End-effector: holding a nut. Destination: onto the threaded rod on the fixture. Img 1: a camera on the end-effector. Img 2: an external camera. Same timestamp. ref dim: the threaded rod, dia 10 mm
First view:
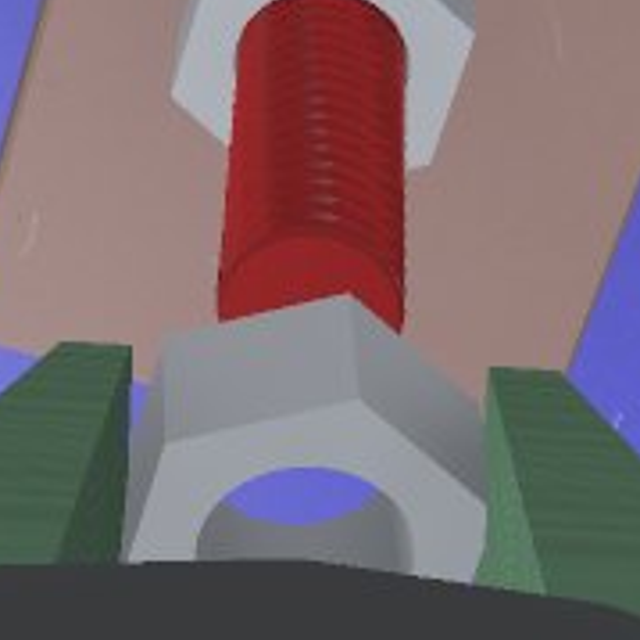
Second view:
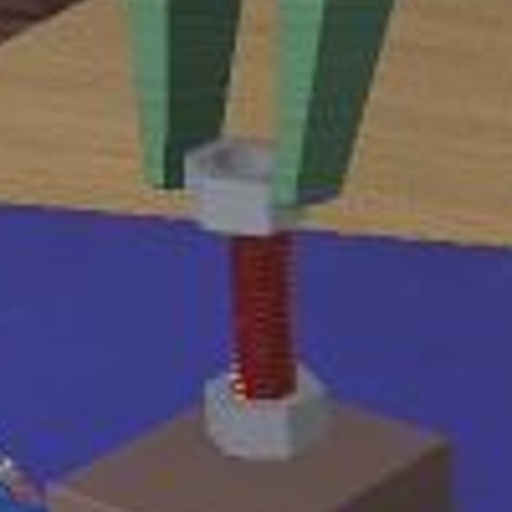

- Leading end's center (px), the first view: (297, 440)
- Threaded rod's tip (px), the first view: (310, 312)
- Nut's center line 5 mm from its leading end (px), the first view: (301, 507)
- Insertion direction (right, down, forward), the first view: [0.07, -0.39, 0.92]
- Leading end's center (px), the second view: (245, 213)
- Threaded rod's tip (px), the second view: (260, 237)
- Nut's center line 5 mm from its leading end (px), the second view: (246, 181)
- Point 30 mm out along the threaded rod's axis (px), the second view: (253, 45)
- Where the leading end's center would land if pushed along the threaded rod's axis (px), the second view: (246, 246)
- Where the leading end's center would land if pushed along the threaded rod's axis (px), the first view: (300, 375)
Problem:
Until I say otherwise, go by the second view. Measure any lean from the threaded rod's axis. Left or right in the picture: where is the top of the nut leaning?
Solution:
Right
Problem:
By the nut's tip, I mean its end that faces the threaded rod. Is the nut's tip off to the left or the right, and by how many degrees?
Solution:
The left, 4°
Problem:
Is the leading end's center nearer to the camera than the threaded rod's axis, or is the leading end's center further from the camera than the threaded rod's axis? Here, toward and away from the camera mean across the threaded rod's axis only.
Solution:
Nearer
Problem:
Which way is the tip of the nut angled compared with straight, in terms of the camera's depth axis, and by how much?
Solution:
Away from the camera, 2°
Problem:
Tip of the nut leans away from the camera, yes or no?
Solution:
Yes
